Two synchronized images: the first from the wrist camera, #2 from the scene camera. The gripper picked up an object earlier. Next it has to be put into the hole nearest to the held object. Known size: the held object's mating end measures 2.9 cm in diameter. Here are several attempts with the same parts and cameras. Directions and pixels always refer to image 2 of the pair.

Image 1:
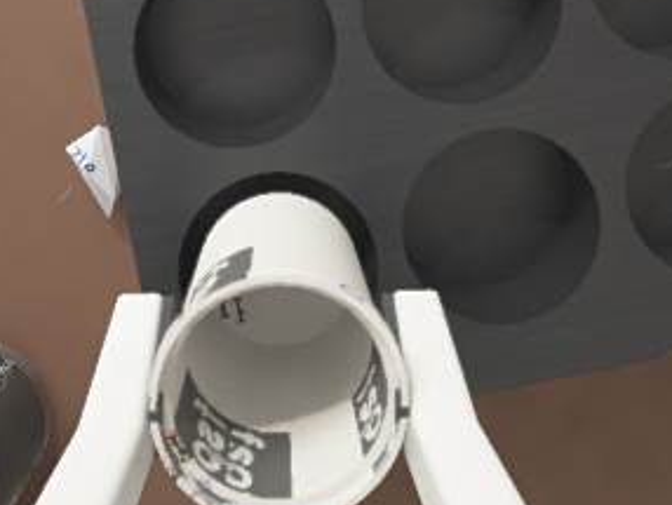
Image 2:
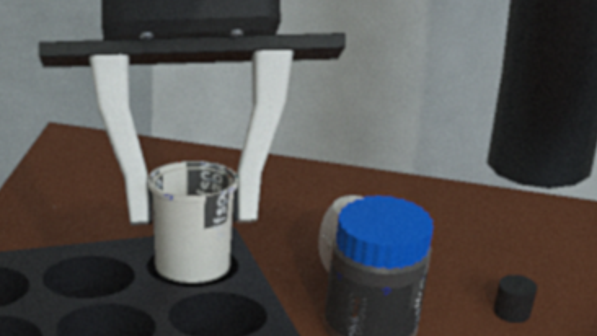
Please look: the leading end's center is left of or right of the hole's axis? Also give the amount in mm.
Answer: 0 mm
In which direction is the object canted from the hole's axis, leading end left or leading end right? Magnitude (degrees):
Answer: 0°
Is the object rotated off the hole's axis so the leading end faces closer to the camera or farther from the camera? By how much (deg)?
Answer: 0°
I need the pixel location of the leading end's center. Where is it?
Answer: (192, 265)
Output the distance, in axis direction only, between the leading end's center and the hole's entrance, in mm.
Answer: 0

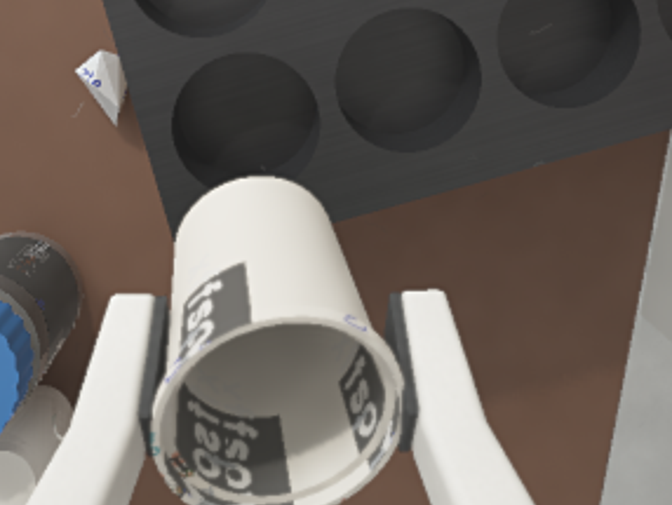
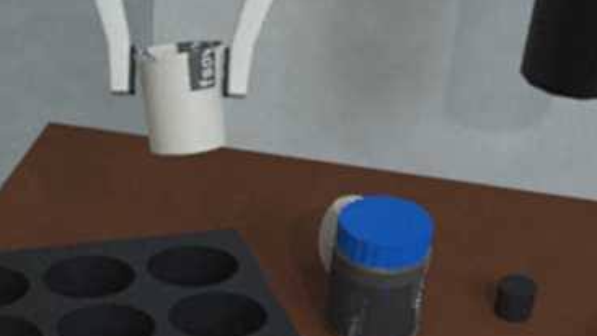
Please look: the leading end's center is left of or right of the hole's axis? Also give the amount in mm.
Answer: 2 mm left
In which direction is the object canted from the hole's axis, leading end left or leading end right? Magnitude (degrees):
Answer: 5° right
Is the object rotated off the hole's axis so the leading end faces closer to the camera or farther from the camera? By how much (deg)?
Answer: 11° closer
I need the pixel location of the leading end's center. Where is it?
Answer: (187, 145)
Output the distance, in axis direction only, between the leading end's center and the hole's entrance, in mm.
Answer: 48

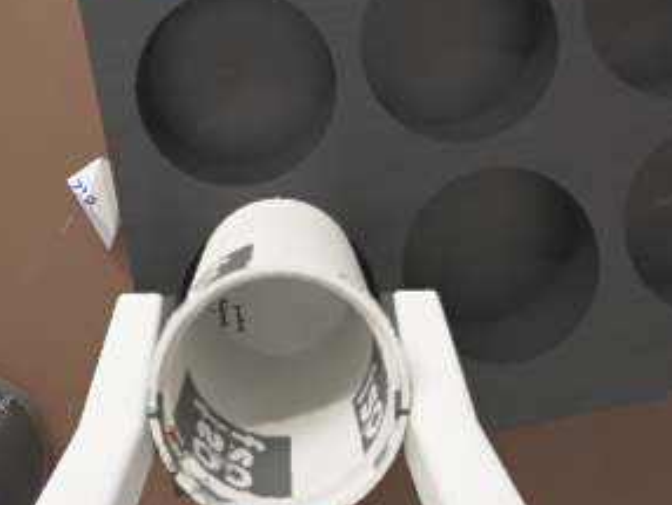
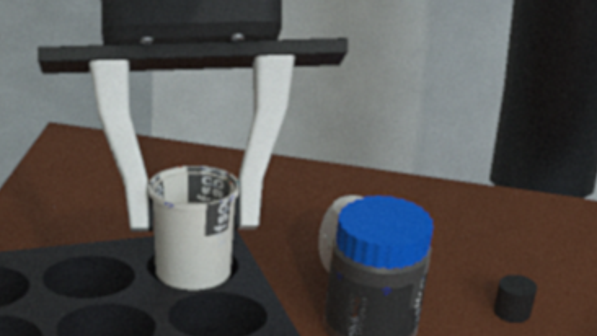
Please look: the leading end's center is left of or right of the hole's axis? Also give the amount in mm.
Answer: 0 mm
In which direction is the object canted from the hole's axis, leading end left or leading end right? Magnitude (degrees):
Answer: 0°
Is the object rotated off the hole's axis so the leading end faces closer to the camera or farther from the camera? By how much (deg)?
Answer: 2° farther
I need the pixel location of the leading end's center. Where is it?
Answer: (193, 271)
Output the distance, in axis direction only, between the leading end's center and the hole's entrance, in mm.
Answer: 1
